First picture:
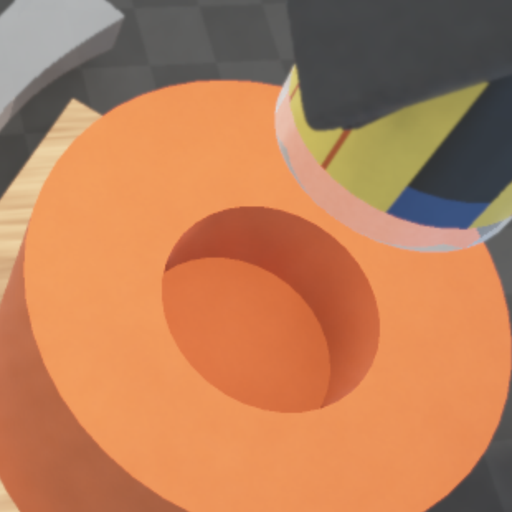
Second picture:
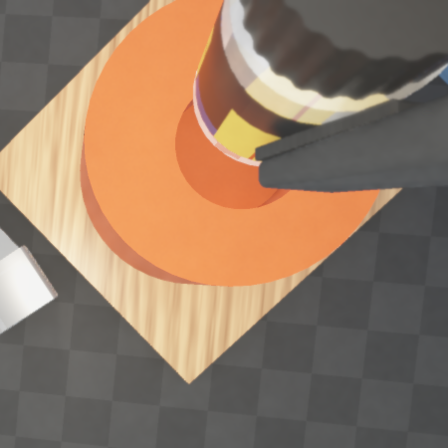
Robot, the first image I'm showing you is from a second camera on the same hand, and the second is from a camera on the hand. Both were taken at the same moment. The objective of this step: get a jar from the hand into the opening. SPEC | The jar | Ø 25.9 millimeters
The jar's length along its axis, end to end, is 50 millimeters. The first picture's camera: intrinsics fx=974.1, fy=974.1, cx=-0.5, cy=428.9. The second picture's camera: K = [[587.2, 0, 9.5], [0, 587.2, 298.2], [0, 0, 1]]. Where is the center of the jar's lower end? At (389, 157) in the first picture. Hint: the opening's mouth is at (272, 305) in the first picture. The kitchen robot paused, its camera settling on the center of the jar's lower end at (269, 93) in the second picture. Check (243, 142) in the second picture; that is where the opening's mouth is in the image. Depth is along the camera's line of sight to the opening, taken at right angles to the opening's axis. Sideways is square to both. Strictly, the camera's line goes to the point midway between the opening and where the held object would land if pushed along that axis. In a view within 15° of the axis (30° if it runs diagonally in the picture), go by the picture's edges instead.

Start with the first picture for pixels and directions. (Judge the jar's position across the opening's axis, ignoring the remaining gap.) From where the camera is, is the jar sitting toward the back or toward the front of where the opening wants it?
back
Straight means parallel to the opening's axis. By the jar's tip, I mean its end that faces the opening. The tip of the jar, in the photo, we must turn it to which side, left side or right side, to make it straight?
left
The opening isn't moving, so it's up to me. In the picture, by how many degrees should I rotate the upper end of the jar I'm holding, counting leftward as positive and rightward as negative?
-4°
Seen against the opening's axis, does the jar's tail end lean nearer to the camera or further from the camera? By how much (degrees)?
further, 3 deg
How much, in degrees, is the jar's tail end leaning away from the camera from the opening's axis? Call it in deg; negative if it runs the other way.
+3
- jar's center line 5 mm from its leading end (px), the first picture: (414, 123)
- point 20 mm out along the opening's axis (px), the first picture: (350, 219)
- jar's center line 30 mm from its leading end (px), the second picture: (332, 16)
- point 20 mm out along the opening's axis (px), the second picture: (276, 116)
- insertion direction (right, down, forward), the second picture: [0.09, -0.04, 0.99]
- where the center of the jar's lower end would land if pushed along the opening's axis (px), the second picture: (228, 130)
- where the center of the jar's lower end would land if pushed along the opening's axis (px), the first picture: (281, 279)
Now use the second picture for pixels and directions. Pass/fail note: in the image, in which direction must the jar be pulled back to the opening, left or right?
Right
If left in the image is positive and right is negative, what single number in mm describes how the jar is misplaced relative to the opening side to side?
+3.2 mm
